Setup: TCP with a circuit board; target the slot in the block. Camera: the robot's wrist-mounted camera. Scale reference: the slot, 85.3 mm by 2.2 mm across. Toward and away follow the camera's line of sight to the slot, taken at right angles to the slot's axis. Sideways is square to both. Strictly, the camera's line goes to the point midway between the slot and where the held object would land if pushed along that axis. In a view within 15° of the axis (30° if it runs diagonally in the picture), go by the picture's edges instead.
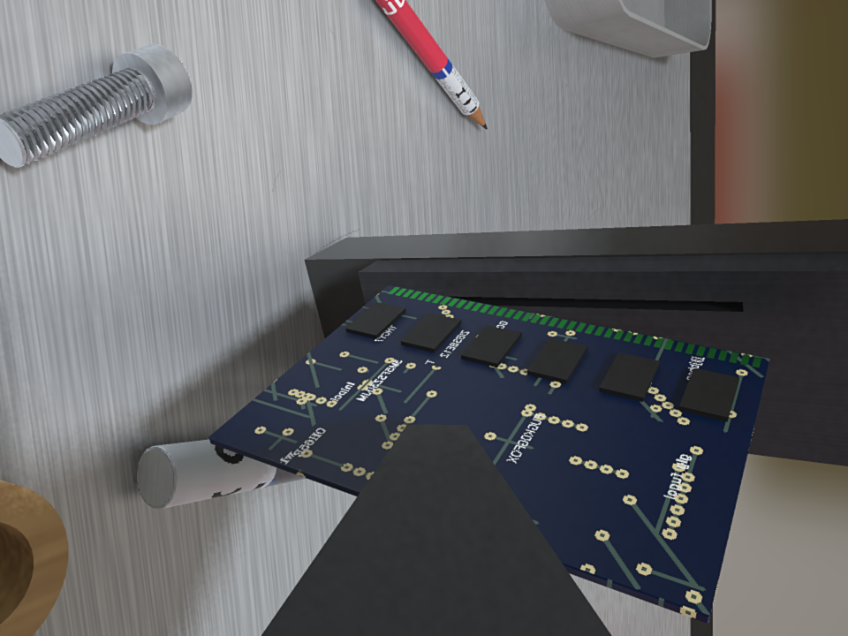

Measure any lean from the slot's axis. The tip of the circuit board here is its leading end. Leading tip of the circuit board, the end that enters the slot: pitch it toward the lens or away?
Away
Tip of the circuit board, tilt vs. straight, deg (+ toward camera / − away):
3°
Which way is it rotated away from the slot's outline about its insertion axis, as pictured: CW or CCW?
CW
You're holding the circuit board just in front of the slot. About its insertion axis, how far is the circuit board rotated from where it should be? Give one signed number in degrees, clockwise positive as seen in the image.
+10°
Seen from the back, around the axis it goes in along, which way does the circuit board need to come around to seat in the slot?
Counterclockwise
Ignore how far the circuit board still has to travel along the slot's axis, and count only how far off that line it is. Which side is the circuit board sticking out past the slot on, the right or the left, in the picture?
right
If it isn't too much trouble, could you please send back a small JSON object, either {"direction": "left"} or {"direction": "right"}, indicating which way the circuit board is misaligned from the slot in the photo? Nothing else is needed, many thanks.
{"direction": "right"}
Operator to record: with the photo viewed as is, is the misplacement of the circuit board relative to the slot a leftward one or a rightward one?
Rightward
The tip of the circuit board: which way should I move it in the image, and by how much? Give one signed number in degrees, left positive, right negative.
-4°
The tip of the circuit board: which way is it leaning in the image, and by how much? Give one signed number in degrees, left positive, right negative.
4°
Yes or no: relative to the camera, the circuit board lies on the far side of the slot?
No
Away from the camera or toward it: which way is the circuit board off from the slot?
toward
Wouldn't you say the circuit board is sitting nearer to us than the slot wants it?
Yes
